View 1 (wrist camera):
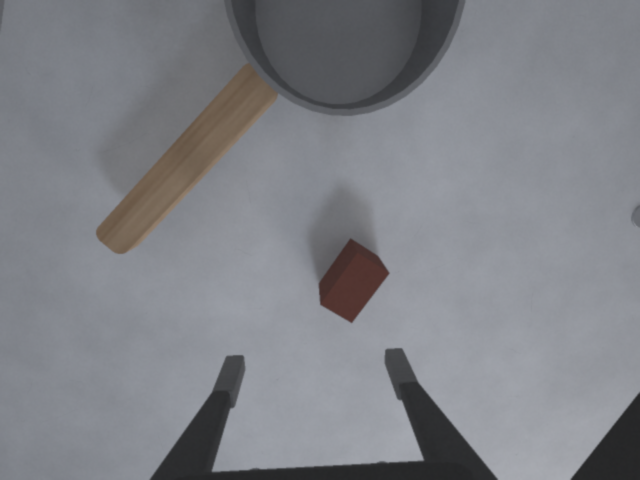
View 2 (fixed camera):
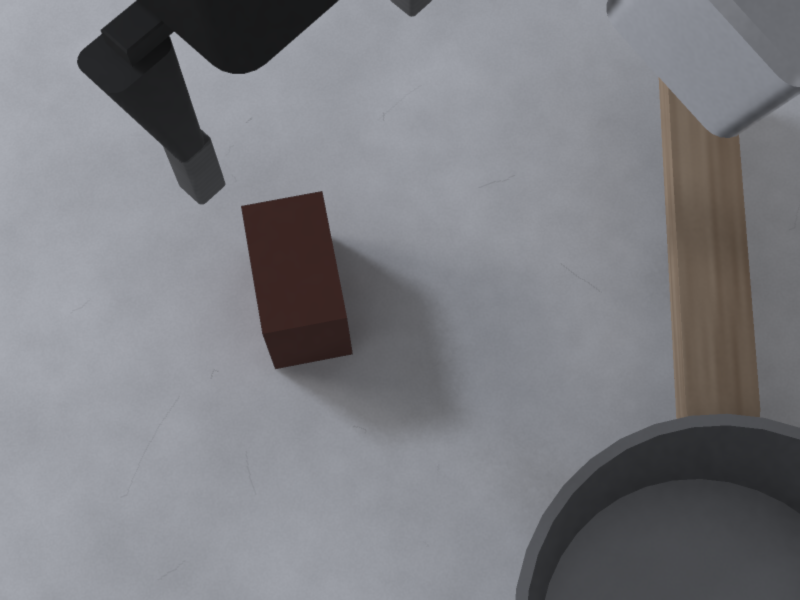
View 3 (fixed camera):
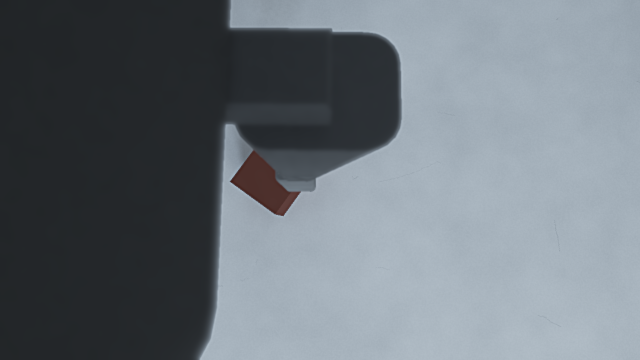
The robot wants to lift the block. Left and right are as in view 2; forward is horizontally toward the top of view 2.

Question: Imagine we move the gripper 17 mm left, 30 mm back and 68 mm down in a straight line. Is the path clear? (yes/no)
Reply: yes
